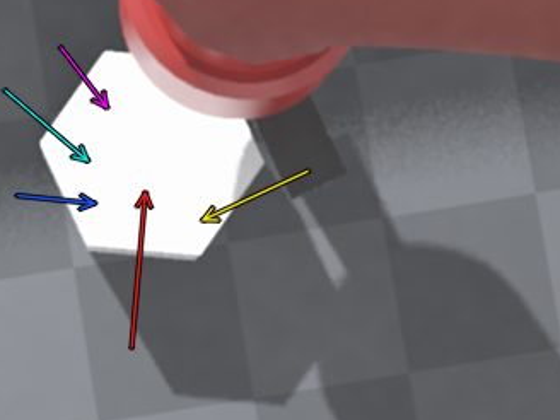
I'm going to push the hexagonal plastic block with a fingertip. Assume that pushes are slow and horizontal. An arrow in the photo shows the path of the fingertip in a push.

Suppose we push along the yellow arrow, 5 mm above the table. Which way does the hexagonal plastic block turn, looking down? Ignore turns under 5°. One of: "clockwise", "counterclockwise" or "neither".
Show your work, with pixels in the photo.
The push goes from [308, 171] to [203, 219].
In the photo, it goes mostly left.
The center of mass is at [150, 158]. Projected to the push's height, it's at [149, 162].
The push's line passes below the center of mass.
Pushing left, below the center of mass, turns it clockwise.
Answer: clockwise
